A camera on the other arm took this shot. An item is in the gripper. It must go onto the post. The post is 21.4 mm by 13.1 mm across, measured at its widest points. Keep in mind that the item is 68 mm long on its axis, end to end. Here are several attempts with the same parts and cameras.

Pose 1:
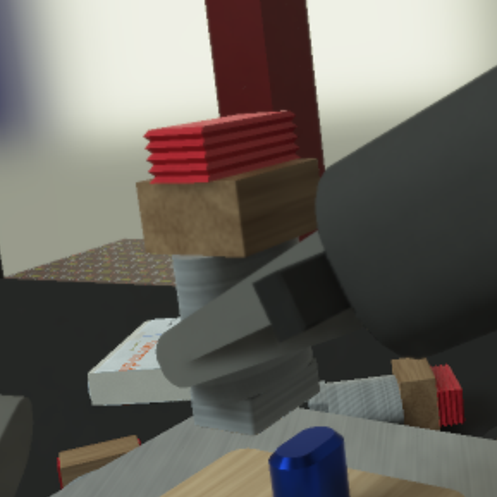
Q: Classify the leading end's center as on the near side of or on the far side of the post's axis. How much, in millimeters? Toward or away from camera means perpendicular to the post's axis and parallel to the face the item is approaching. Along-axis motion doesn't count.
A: 1 mm to the near side
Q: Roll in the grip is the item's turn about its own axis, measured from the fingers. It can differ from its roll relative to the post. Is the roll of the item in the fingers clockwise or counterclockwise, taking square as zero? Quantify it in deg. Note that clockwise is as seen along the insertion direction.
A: 2° counterclockwise
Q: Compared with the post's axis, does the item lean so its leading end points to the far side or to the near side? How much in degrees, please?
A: 0°
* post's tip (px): [305, 441]
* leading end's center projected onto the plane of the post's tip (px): [264, 448]
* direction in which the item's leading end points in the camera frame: [0.10, 0.98, 0.16]

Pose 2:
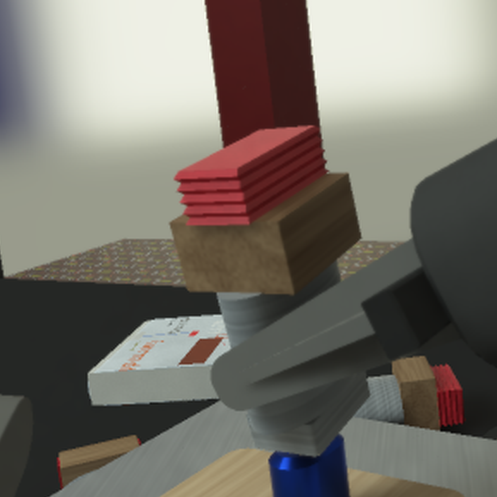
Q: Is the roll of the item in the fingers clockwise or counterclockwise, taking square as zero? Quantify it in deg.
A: 0°
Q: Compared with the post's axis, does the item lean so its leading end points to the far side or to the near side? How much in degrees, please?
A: 7° to the far side
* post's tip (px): [305, 441]
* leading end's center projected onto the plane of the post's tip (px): [316, 440]
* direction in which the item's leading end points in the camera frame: [0.19, 0.94, 0.28]

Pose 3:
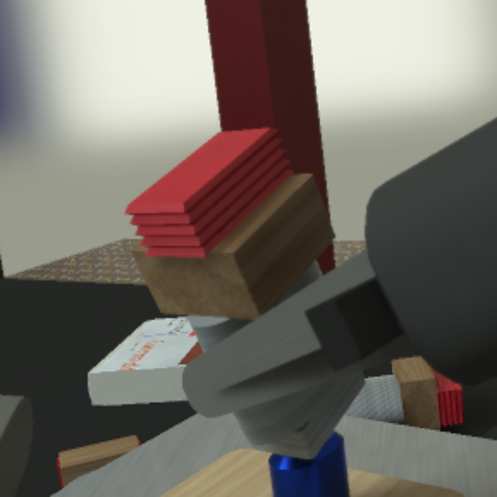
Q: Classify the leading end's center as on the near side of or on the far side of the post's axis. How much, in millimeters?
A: 0 mm
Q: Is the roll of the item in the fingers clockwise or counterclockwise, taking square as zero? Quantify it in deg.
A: 0°
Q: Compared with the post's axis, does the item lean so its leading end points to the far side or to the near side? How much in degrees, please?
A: 15° to the far side
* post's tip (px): [305, 441]
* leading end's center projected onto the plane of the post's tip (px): [313, 440]
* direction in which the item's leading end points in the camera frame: [0.30, 0.86, 0.42]

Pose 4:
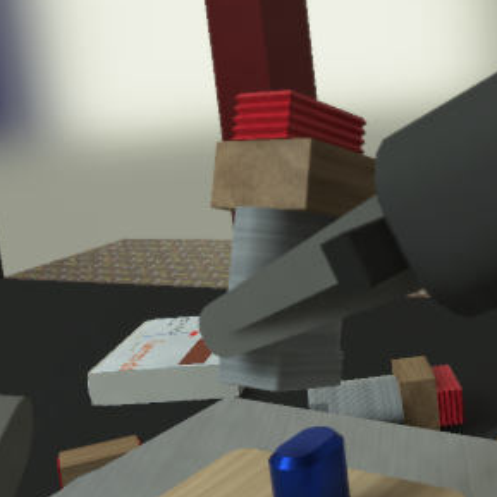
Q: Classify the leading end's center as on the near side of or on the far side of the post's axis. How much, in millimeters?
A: 4 mm to the far side
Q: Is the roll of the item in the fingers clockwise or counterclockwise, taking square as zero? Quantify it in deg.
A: 0°
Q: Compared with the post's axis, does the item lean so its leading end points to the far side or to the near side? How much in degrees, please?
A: 14° to the near side
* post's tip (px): [305, 441]
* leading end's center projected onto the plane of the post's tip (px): [287, 437]
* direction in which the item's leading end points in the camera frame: [-0.08, 0.99, -0.11]
